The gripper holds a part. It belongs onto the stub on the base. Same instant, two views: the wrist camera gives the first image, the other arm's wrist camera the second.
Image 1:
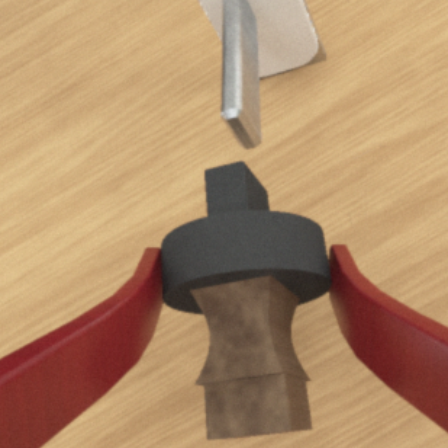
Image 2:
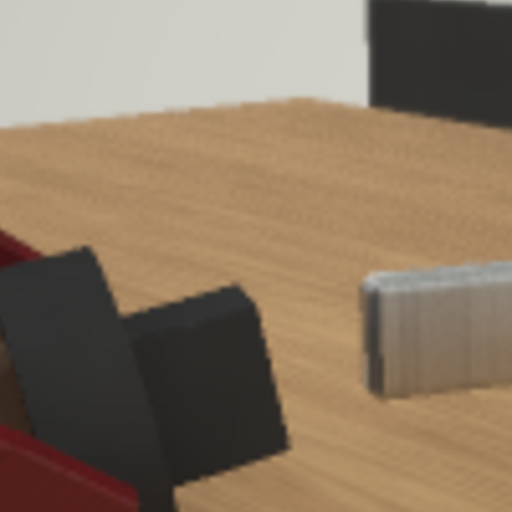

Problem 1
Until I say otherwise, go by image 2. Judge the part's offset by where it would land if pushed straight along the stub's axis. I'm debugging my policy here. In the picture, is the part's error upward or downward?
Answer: Downward

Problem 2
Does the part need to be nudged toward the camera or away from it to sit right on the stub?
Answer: Toward it

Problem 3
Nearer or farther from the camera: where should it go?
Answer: nearer

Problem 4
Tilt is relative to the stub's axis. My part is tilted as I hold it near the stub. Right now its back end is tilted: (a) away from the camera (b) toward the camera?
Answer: a

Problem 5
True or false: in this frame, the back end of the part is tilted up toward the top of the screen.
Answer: False

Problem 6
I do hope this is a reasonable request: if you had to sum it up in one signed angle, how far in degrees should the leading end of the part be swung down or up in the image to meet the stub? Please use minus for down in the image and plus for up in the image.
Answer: -11°
